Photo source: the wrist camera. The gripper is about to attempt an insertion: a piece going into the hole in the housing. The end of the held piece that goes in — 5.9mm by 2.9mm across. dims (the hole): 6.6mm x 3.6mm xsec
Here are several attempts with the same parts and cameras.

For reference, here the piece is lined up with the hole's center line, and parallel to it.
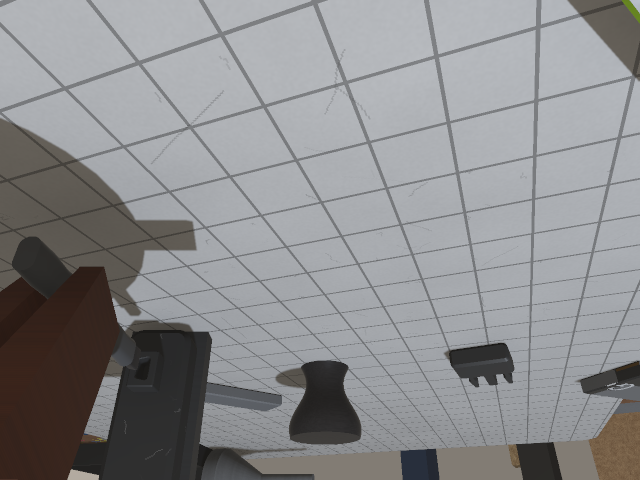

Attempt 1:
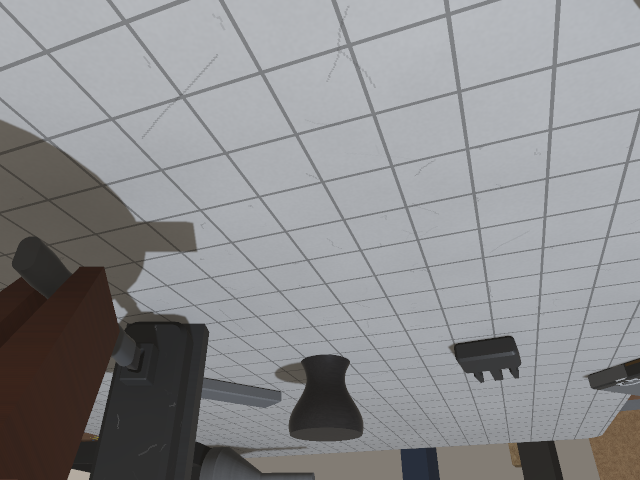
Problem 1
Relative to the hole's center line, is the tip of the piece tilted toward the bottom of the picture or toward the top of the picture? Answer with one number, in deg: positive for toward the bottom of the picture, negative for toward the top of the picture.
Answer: 0.0
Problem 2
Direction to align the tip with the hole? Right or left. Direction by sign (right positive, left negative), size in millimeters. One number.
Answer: +0.2
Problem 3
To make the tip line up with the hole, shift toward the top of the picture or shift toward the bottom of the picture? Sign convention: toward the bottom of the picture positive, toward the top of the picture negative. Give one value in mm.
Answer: -0.1
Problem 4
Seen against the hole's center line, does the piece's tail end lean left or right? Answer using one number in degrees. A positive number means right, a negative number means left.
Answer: 0.0
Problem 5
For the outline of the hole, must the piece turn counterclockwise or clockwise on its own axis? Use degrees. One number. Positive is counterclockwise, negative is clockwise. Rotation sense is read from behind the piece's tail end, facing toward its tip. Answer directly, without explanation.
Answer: 0.0
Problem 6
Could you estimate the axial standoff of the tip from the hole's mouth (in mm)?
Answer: 0.5 mm

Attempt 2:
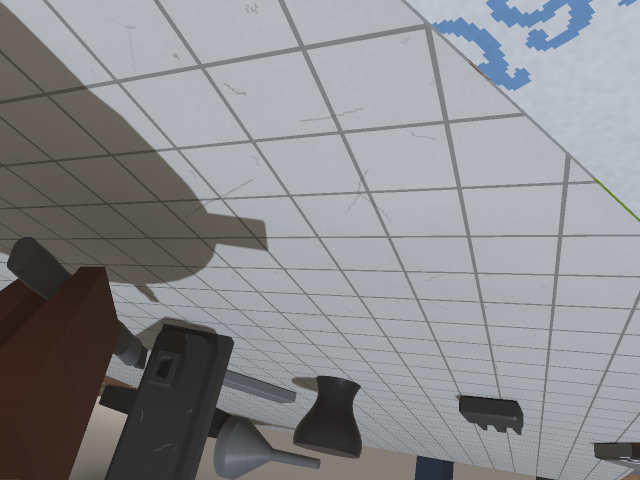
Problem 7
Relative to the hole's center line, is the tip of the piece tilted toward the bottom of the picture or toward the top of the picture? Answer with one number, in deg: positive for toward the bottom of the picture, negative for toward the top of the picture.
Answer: +3.7
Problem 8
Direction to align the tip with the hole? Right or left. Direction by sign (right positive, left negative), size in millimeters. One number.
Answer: +0.3
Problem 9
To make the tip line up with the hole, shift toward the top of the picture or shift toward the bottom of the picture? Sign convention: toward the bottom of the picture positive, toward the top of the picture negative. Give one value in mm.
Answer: -2.6
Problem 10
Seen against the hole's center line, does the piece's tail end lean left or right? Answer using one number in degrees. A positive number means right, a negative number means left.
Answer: -2.0
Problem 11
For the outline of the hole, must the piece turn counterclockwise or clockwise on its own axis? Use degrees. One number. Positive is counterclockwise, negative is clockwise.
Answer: -11.4
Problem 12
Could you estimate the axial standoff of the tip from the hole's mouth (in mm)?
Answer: 19.1 mm
